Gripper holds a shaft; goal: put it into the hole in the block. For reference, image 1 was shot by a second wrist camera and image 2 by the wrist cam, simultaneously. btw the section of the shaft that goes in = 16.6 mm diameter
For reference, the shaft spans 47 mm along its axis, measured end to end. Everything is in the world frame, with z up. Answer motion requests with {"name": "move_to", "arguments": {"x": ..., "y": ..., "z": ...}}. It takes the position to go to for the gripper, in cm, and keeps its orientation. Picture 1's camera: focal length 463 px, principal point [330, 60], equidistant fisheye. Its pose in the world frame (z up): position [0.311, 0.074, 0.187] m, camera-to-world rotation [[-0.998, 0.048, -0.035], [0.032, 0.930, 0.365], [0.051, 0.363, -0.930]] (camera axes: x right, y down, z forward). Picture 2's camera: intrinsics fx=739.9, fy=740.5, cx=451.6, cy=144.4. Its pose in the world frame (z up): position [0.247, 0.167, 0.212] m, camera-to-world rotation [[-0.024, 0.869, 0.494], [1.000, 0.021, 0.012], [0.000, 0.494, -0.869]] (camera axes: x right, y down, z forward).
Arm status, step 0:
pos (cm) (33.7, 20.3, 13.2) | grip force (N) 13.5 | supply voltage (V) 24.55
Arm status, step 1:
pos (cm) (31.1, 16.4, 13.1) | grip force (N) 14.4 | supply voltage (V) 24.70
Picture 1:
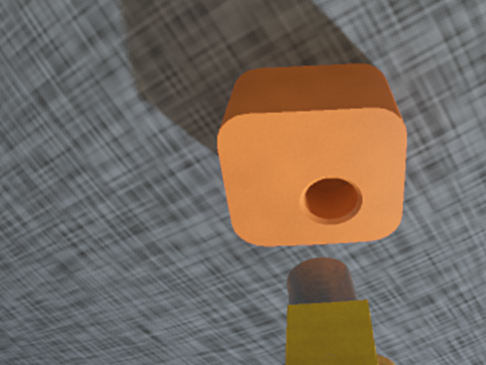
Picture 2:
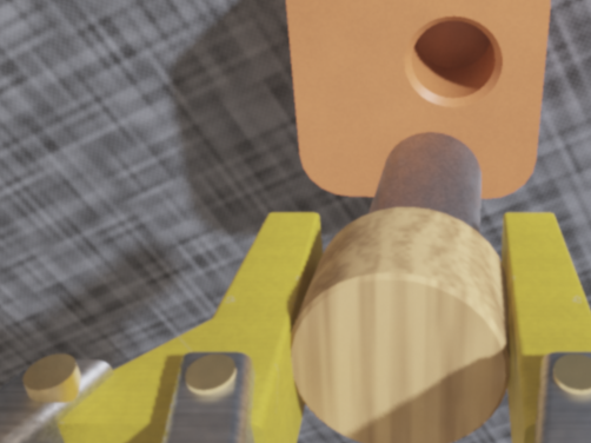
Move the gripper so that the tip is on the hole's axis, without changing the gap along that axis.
{"name": "move_to", "arguments": {"x": 30.6, "y": 16.7, "z": 13.1}}

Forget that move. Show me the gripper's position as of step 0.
(33.7, 20.3, 13.2)

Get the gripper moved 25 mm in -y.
{"name": "move_to", "arguments": {"x": 31.1, "y": 13.9, "z": 13.1}}
